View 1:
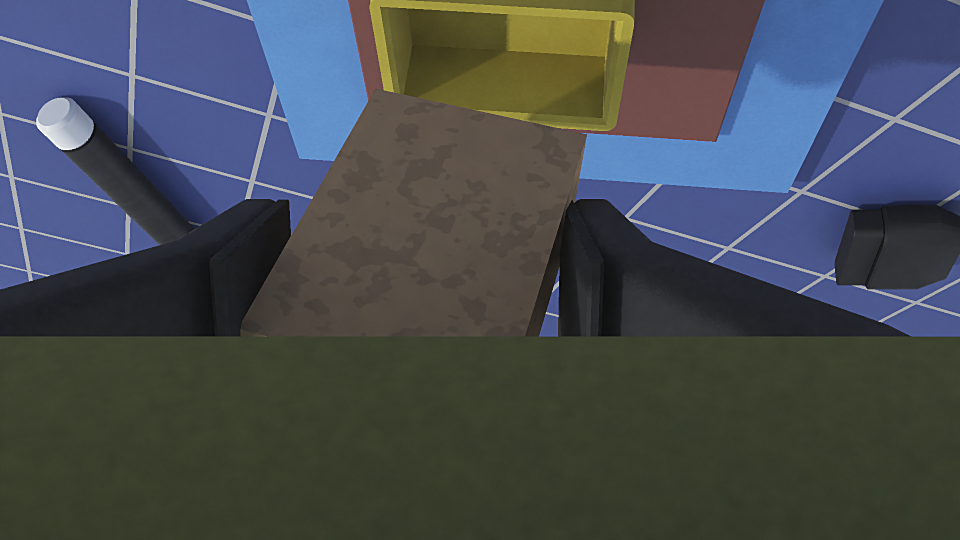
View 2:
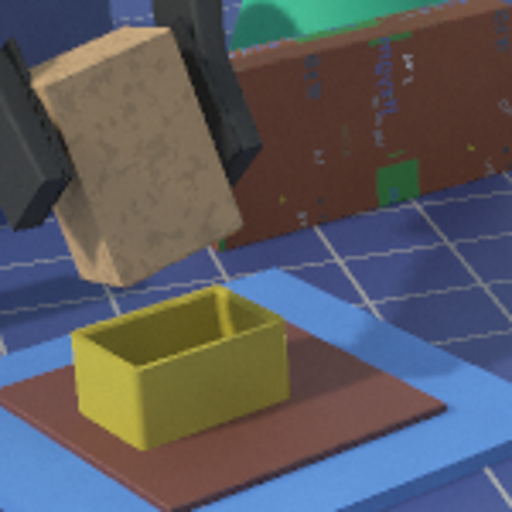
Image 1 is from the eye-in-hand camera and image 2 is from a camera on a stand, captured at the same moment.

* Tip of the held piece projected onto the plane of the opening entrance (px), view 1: [489, 69]
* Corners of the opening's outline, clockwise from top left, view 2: [82, 333], [215, 289], [272, 319], [138, 365]
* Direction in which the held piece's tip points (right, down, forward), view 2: [0.29, 0.90, 0.32]
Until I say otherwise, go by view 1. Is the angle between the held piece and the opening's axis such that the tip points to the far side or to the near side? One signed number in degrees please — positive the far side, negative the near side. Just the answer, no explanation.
12
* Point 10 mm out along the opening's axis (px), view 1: [495, 118]
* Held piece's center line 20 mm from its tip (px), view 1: [439, 251]
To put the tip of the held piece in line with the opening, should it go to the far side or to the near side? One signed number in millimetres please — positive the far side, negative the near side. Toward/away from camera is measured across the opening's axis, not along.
0
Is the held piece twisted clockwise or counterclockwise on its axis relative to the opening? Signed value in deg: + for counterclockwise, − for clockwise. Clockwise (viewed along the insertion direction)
-2
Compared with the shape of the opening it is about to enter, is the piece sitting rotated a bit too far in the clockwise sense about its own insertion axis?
Yes
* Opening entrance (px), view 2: [178, 326]
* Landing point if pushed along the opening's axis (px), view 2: [171, 328]
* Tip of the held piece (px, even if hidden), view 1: [478, 158]
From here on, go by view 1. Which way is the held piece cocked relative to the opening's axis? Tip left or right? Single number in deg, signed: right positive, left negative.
11
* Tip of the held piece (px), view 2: [164, 255]
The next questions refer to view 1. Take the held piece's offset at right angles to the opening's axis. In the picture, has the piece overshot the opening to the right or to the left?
It has overshot to the left.
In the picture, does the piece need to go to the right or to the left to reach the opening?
It needs to go to the right.
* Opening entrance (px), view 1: [500, 69]
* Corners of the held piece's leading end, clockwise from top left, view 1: [383, 91], [581, 133], [566, 222], [387, 180]
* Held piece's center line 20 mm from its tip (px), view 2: [132, 172]
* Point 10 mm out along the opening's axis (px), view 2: [174, 285]
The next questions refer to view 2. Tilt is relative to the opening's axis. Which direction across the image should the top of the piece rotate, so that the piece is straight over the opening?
Right
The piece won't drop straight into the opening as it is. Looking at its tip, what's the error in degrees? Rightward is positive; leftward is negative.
+15°
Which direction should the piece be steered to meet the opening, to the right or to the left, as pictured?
It should be steered to the right.
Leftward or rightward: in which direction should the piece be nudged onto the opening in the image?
Rightward
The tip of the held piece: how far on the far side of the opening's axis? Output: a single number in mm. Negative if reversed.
-1
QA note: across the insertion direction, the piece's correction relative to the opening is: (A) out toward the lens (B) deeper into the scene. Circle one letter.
B
